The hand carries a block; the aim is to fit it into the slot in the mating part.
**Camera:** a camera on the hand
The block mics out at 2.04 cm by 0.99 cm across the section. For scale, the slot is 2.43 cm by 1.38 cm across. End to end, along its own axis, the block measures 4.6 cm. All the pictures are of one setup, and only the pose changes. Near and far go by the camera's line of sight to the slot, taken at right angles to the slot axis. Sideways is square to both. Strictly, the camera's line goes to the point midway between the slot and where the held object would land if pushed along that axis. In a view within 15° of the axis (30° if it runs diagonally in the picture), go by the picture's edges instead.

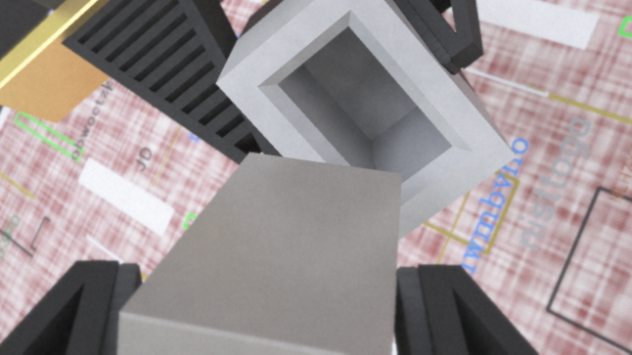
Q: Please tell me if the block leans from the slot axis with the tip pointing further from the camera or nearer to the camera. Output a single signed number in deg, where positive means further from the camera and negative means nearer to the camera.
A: +7
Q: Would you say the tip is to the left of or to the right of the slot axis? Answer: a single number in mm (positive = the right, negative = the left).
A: -7
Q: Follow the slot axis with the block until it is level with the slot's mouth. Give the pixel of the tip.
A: (321, 161)
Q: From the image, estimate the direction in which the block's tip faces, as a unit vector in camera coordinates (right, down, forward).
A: [0.20, -0.16, 0.97]

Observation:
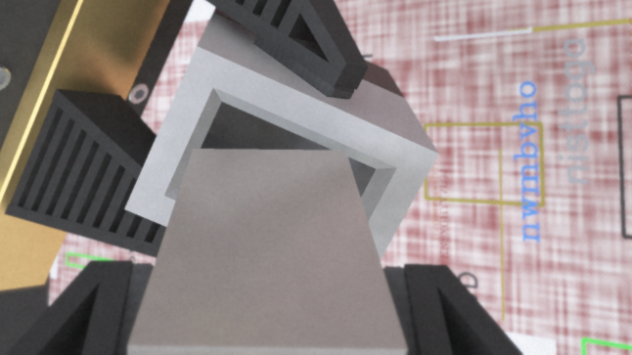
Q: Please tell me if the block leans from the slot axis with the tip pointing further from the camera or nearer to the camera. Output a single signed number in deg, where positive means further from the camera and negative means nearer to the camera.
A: +2
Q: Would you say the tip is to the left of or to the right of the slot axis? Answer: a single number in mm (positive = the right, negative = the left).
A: -1
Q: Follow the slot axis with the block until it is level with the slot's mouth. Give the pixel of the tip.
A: (269, 170)
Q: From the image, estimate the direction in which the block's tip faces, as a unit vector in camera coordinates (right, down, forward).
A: [0.01, -0.22, 0.98]

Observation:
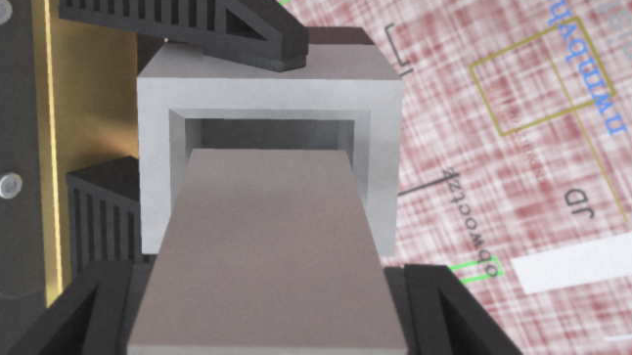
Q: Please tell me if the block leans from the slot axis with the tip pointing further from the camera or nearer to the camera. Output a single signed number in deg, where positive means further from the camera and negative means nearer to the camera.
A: 0
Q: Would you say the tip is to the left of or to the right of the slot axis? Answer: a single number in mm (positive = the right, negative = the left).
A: 0
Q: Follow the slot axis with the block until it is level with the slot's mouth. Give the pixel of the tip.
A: (269, 169)
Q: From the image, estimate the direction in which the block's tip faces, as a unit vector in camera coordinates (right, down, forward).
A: [0.01, -0.22, 0.98]

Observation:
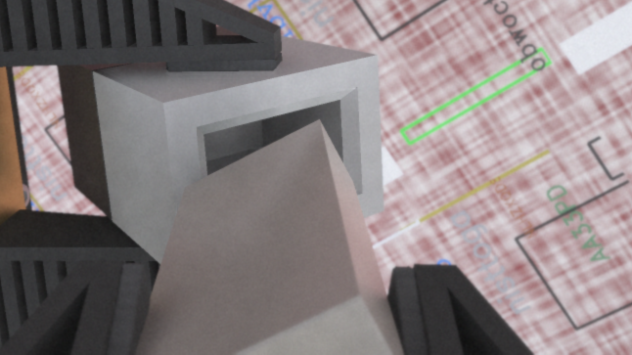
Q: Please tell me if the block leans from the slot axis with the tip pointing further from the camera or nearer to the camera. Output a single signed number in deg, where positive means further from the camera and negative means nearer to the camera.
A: +28
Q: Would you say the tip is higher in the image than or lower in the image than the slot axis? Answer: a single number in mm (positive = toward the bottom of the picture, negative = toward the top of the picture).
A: +4
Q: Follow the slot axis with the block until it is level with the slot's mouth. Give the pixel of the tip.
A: (242, 169)
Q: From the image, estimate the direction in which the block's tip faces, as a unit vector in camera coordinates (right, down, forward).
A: [0.01, -0.22, 0.98]

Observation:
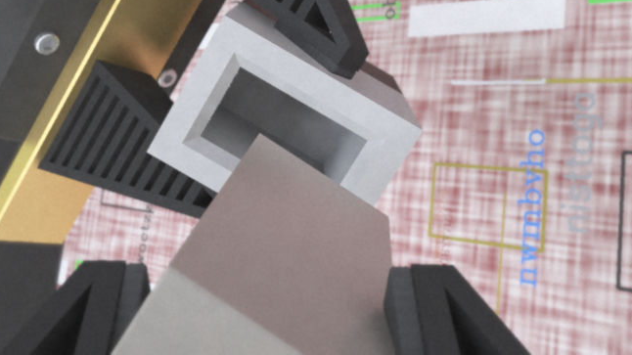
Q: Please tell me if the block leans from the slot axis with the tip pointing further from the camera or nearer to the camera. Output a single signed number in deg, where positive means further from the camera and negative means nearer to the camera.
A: +2
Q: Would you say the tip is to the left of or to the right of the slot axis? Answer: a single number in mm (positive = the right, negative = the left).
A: +4
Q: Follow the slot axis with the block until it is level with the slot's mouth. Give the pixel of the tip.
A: (306, 157)
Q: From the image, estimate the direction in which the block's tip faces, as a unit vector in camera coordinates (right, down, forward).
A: [0.14, -0.13, 0.98]
